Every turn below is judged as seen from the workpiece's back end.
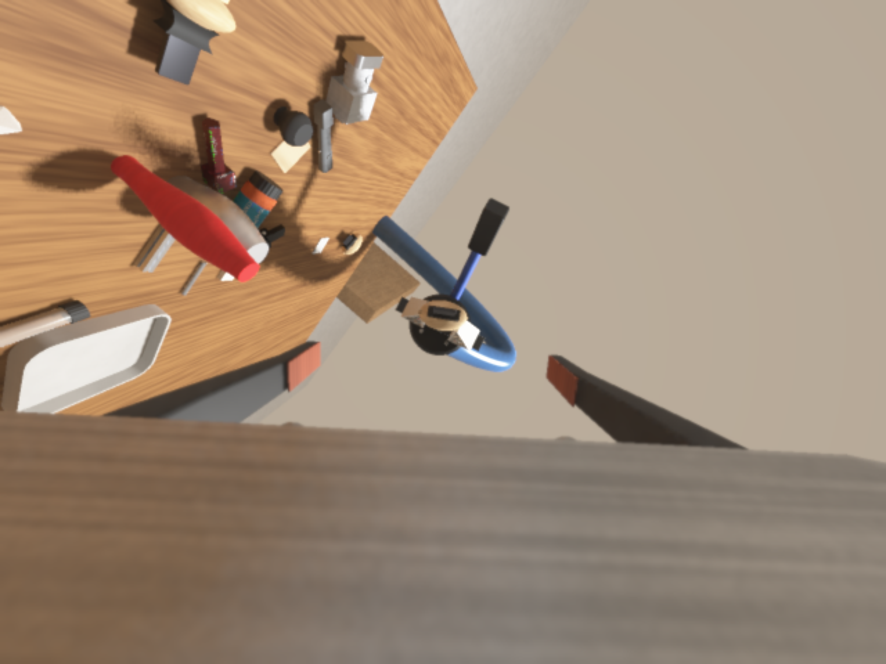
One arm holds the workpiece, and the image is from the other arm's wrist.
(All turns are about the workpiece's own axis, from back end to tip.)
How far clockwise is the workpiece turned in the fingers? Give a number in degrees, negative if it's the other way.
+17
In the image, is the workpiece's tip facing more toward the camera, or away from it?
Toward
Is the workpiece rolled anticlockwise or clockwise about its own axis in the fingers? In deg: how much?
17 deg clockwise
